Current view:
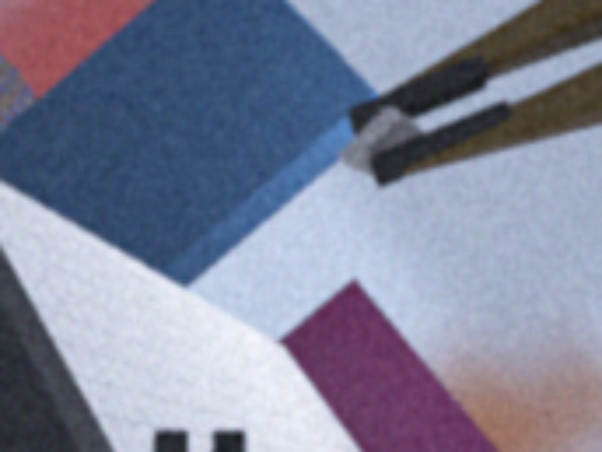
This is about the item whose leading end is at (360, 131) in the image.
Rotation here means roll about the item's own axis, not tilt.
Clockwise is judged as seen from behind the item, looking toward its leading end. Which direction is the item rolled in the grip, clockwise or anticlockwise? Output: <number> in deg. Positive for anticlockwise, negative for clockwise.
-17

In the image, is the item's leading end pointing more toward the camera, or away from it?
Toward

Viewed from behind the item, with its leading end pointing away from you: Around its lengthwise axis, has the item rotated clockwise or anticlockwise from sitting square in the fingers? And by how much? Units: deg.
17° clockwise
